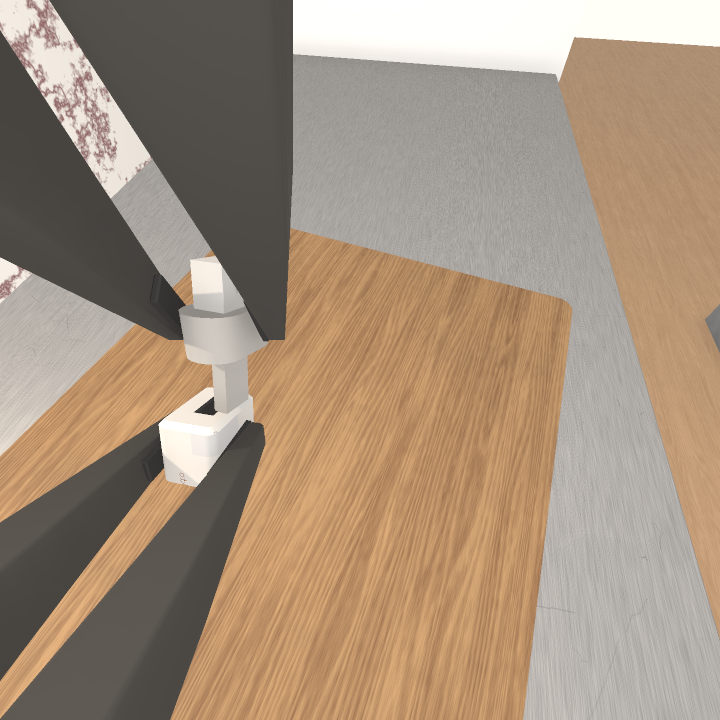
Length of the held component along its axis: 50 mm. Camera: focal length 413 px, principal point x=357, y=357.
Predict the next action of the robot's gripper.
Twist the held component 7.4° anticlockwise, as seen from its rear end. Move the held component 0.6 cm to the left and 0.2 cm further from the camera. Then push it straight in.
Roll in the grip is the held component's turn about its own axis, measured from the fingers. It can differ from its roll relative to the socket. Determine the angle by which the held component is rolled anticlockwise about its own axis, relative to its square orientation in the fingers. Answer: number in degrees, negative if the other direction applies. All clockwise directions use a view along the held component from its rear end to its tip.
-21.1
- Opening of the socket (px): x=215, y=404
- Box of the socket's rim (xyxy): [196, 394, 232, 414]
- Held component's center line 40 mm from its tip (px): x=226, y=289
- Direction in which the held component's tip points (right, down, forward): [-0.07, 0.93, 0.35]
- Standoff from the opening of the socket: 0.0 cm
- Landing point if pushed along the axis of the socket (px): x=232, y=405
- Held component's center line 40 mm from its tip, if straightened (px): x=225, y=289
